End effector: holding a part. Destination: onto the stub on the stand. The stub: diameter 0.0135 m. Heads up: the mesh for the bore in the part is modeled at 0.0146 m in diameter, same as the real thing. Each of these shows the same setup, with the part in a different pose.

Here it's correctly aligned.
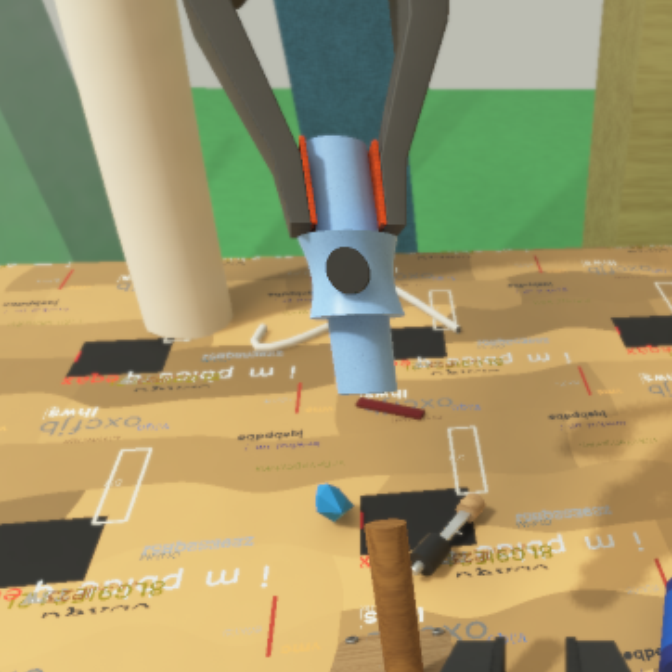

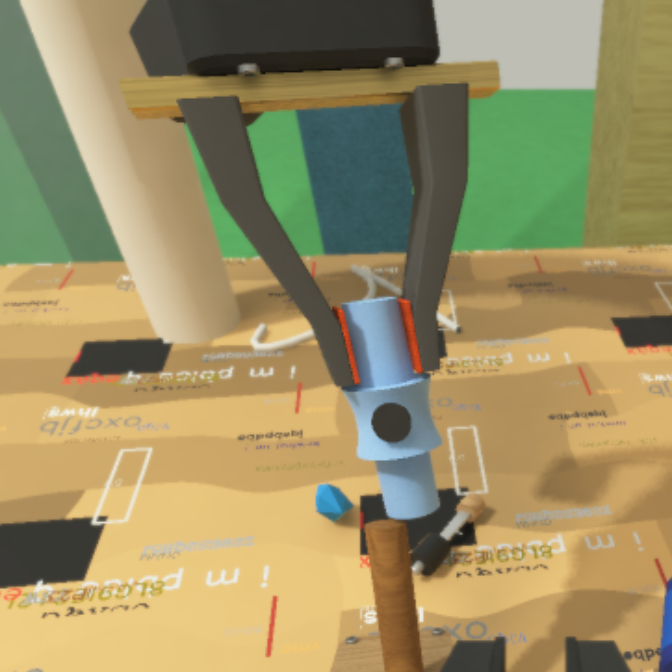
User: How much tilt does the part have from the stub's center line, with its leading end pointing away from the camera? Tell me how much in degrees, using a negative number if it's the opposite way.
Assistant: 7

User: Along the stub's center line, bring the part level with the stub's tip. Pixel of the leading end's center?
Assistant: [414, 518]

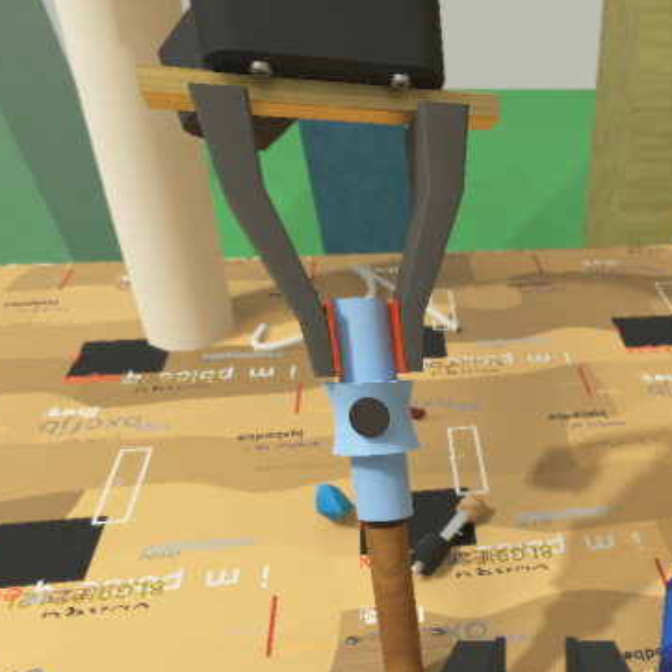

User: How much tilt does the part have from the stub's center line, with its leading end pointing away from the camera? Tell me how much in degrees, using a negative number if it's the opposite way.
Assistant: 0

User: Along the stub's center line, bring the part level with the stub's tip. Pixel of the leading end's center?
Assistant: [386, 523]

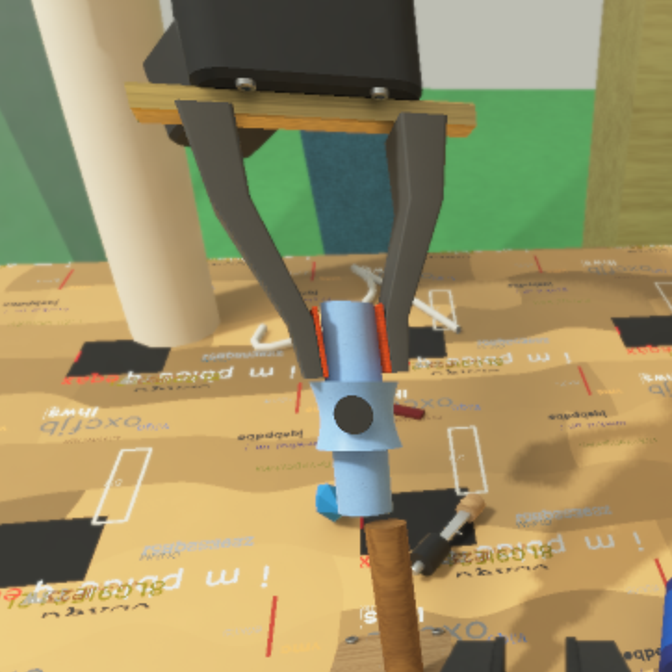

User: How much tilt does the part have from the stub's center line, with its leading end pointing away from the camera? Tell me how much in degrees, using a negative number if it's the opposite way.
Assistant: -2

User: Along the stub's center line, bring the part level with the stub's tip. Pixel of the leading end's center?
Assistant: [366, 520]

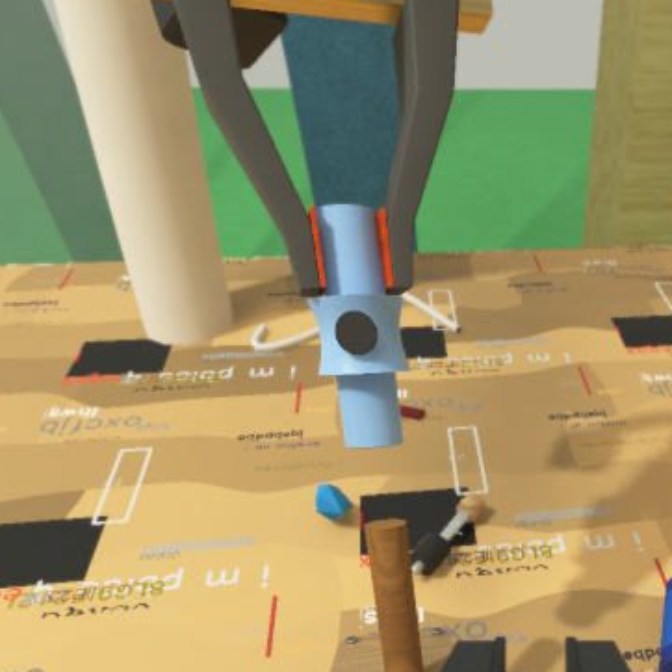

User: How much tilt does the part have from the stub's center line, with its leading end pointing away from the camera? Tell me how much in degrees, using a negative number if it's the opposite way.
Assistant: 0

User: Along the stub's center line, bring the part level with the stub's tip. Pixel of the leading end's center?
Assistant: [385, 524]

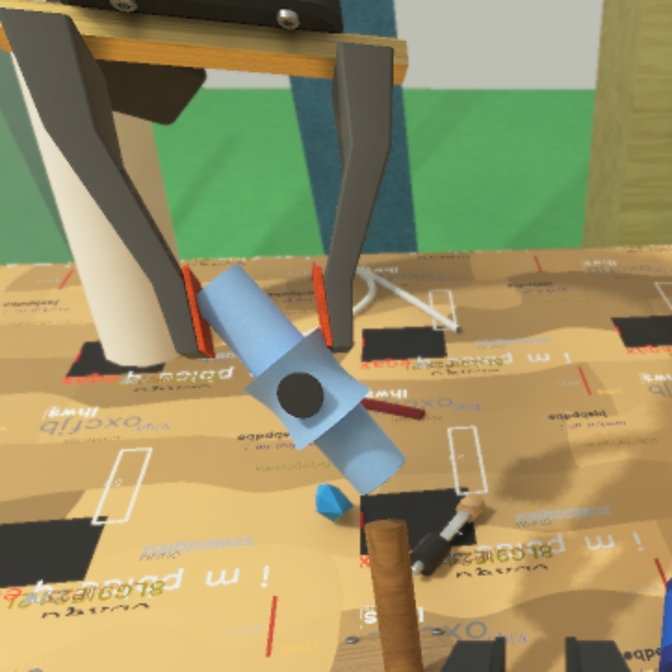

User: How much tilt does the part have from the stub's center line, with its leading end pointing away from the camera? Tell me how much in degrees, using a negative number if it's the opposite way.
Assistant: 4

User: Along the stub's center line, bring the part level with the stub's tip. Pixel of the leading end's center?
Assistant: [390, 532]

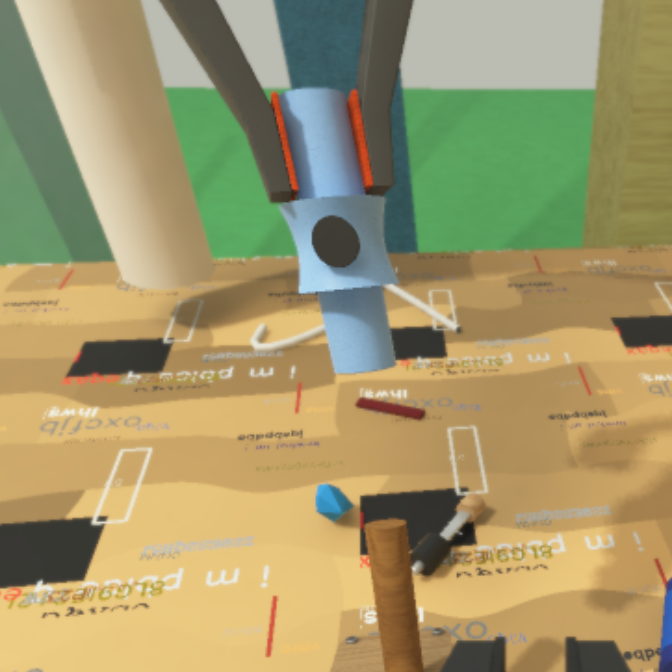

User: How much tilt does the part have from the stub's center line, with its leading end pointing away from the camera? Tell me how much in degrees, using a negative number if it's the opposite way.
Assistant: 6

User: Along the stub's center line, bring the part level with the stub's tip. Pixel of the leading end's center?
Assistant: [386, 528]

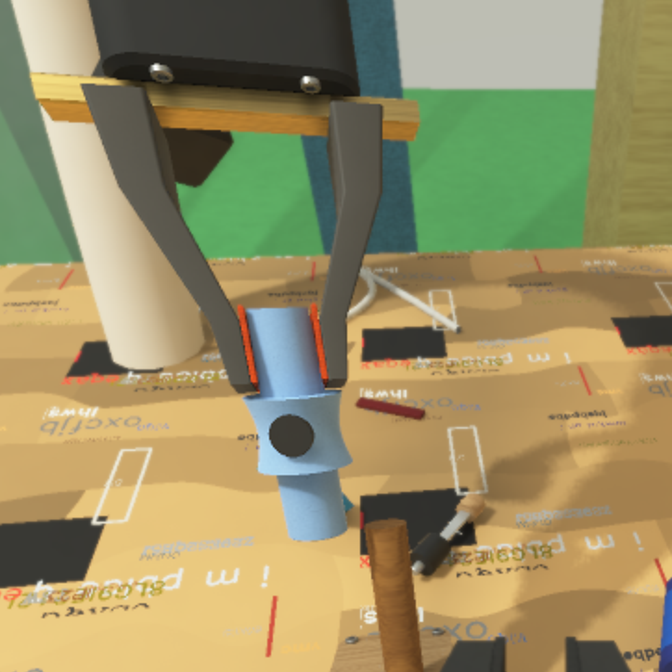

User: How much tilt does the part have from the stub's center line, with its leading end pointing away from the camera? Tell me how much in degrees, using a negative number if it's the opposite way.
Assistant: 3

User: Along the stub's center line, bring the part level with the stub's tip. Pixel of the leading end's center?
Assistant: [319, 534]
